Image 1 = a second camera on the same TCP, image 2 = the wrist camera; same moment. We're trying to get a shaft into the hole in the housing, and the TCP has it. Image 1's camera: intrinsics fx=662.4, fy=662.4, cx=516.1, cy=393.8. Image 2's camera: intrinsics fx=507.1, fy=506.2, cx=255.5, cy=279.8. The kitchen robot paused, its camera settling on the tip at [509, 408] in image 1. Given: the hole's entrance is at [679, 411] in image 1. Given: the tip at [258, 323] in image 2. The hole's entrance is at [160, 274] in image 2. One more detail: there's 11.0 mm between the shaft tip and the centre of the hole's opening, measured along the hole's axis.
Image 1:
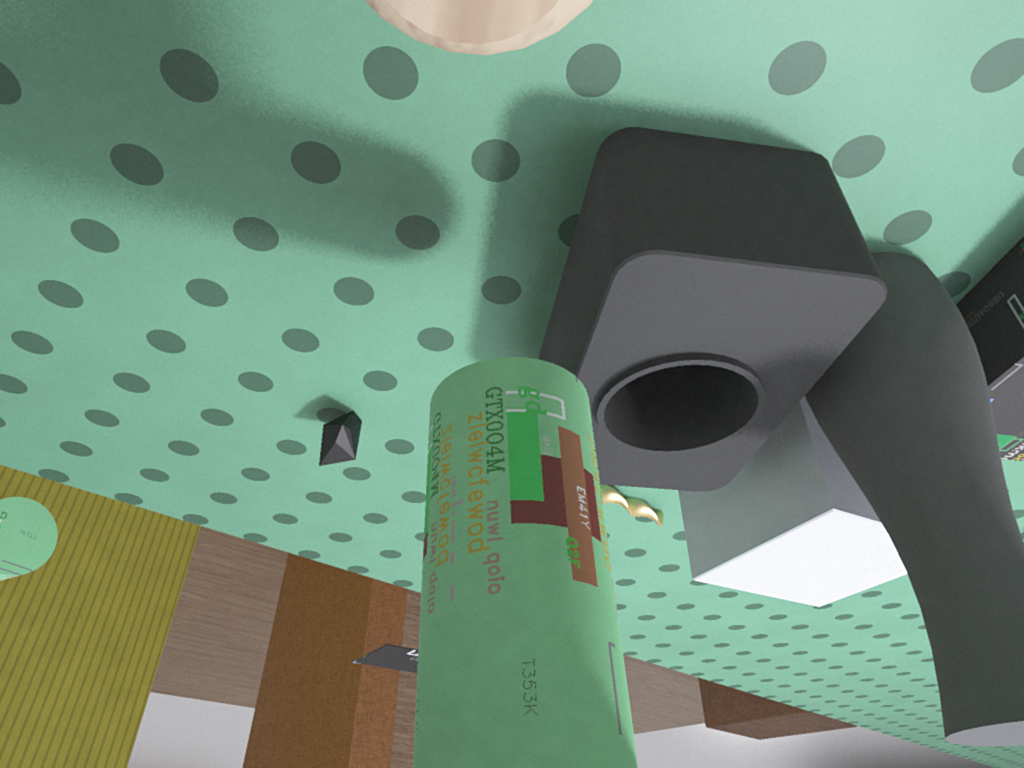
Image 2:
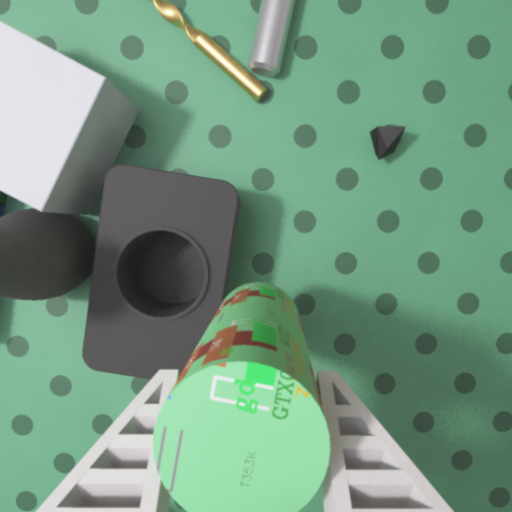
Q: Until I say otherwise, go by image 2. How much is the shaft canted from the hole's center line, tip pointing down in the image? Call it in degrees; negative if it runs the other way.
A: -1
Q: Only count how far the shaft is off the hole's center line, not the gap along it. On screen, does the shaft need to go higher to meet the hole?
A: Yes
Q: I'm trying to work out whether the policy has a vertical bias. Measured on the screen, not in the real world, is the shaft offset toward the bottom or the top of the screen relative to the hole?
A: Bottom
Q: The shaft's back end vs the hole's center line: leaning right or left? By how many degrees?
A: 2 deg left
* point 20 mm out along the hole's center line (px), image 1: [693, 490]
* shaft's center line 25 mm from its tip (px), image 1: [514, 524]
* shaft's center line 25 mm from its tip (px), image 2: [256, 339]
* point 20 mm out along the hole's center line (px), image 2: [150, 279]
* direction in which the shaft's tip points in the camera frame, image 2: [0.03, -0.13, 0.99]
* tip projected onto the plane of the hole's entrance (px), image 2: [258, 317]
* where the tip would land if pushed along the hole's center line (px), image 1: [510, 364]
